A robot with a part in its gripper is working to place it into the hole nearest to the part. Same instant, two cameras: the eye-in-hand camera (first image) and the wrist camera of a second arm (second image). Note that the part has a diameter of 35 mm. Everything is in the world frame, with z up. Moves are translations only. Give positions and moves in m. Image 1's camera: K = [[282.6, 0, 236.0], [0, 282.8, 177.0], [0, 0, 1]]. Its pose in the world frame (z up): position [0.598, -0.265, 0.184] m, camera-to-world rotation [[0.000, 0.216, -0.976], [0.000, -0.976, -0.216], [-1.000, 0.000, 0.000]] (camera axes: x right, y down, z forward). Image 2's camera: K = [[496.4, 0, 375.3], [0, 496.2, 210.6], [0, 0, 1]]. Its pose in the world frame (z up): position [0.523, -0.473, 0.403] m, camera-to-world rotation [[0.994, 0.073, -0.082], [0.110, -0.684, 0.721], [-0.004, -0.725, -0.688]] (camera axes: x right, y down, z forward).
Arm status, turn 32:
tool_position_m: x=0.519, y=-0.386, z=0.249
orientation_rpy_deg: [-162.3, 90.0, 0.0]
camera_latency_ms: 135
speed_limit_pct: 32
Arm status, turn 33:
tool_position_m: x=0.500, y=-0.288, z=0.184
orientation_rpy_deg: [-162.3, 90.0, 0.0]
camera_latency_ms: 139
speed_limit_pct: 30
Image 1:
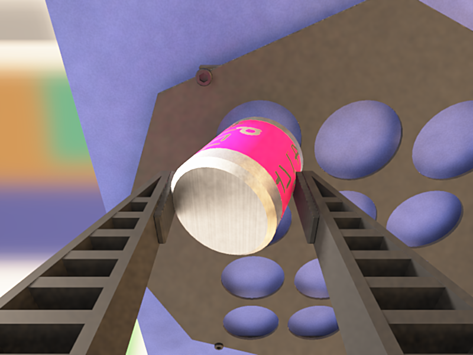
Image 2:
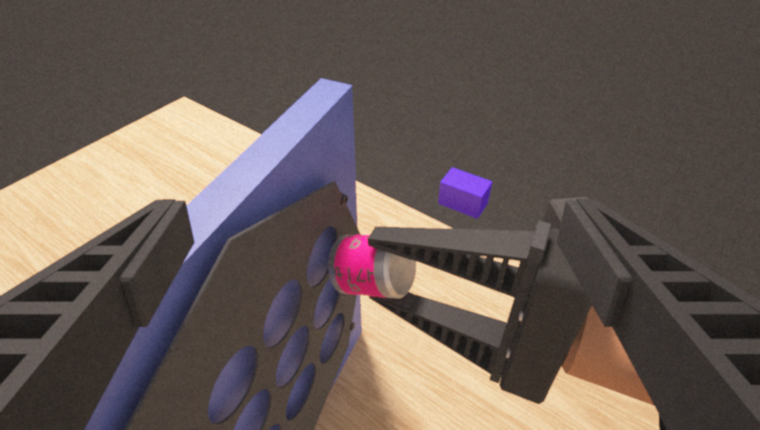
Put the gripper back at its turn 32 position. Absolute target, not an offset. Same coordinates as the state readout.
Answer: x=0.519, y=-0.386, z=0.249
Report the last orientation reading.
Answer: [-162.3, 90.0, 0.0]
